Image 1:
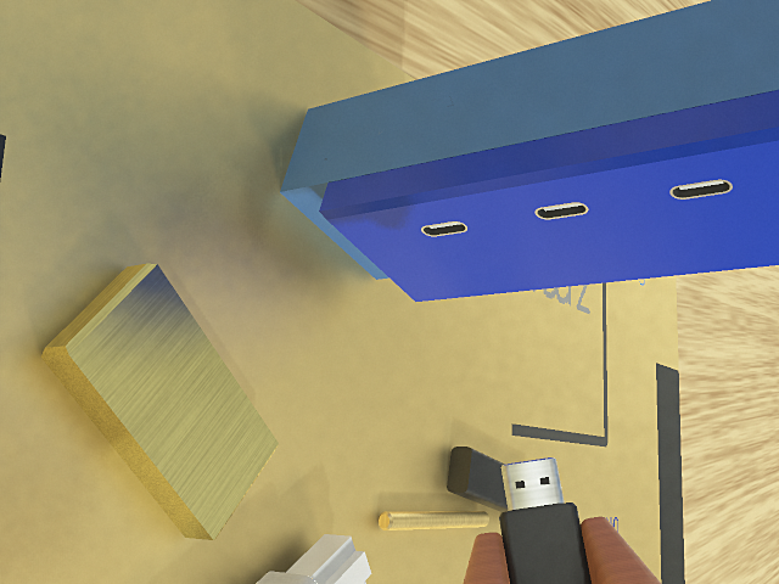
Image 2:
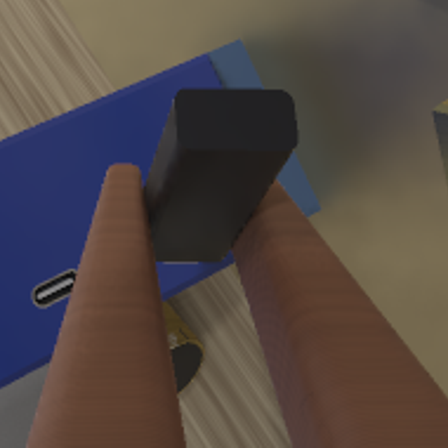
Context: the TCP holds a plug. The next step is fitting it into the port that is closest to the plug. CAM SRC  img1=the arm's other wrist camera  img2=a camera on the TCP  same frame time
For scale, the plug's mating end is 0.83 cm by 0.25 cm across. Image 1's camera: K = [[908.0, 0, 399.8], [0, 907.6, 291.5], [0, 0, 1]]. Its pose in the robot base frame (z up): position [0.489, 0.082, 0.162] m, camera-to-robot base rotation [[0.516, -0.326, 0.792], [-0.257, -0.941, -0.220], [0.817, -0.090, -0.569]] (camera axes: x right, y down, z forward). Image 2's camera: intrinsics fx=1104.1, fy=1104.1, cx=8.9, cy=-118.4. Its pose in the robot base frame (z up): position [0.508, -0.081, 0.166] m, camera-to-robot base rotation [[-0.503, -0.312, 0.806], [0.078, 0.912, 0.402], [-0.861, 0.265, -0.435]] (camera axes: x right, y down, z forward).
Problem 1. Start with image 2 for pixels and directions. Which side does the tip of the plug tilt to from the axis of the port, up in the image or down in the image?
down

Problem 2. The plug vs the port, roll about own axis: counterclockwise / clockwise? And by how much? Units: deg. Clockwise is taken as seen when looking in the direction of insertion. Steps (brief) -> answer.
Across its tip, its midline runs from (140, 252) to (203, 253)
Matched to the port, that would run from (144, 267) to (198, 239)
So it's rolled about 27° clockwise
Answer: clockwise, 27°

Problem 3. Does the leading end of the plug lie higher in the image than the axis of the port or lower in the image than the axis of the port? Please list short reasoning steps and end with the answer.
Tip at (171, 253), port at (57, 288)
Gap along the axis ≈ 43.8 mm
Pushed straight in, it lands at (50, 273)
Its miss has a component of 15.9 px up in the image
Scale that way ≈ 6.47 px/mm
Offset = 15.9 / 6.47 = 2.5 mm
Answer: higher

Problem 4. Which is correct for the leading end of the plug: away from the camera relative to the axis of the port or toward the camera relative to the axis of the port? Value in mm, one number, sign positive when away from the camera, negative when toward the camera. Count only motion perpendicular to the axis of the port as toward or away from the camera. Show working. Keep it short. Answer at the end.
Image 2: tip at (171, 253), port at (57, 288)
Image 1: tip at (528, 461), port at (561, 210)
Let g be the gap along the axis, d the offset away from image 2's camera, and s the offset downward in image 2
s ≈ -2.5 mm
In image 2 it looks 15.4 mm out along the axis: 0.37 g + 0.93 d + 0.02 s = 15.4
In image 1 it looks 37.7 mm out along the axis: 0.83 g + 0.13 d - 0.54 s = 37.7
Solving: g = 43.9 mm, d = -0.9 mm
Answer: -0.9

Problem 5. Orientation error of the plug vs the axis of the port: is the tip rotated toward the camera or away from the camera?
away

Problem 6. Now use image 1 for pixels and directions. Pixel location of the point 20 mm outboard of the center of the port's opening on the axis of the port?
(544, 314)

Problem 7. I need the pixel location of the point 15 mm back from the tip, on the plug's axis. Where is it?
(546, 565)

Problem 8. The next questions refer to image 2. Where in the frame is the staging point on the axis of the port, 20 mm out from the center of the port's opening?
(106, 281)

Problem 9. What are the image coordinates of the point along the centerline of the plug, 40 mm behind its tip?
(222, 146)

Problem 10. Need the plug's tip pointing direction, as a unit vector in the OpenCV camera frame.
[0.00, 0.55, 0.84]

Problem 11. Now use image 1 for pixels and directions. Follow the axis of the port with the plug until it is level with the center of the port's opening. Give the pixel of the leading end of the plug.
(567, 219)

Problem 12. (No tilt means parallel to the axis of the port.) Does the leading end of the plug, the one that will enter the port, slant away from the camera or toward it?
toward

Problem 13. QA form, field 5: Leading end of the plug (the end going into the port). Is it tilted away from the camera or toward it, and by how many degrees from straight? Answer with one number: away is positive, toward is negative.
-9°
